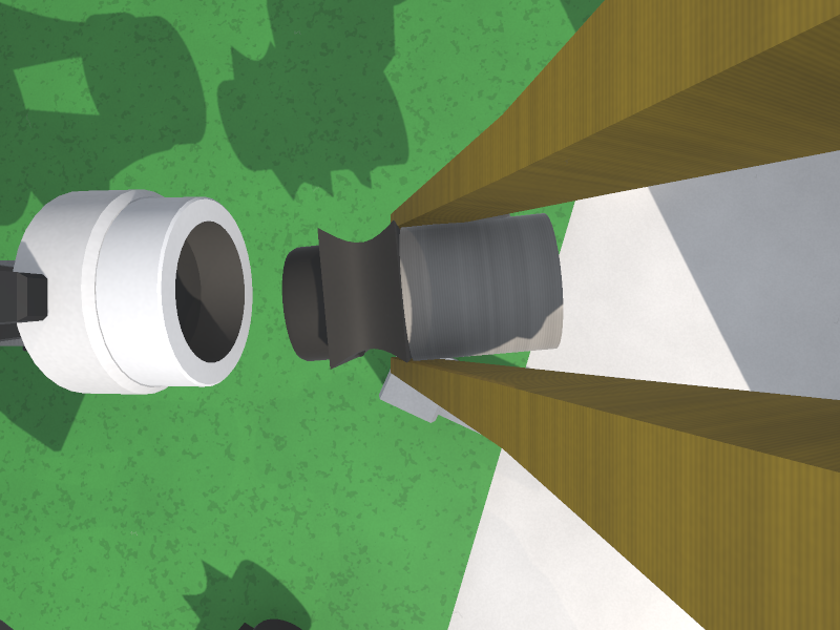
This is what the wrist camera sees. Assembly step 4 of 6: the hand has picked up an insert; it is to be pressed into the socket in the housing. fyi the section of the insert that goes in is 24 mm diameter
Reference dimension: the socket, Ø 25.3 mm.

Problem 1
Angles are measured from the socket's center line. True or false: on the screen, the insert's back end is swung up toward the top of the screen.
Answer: True
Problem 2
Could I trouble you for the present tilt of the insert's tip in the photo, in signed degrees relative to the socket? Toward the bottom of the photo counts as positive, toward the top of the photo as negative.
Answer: +5°
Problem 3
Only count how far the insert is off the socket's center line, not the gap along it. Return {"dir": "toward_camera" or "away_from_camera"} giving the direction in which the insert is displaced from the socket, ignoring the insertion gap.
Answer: {"dir": "away_from_camera"}
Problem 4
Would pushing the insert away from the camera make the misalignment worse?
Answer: Yes
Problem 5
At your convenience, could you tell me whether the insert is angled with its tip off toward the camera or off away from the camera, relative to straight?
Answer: Toward
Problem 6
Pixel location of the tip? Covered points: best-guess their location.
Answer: [299, 304]
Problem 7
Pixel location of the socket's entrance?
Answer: [214, 292]
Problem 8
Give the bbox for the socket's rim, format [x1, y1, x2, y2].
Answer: [175, 221, 244, 362]
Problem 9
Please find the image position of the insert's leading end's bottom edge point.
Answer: [304, 358]
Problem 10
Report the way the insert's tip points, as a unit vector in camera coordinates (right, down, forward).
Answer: [-0.99, 0.09, 0.06]
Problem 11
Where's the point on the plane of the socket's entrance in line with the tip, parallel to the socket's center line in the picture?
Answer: [255, 305]
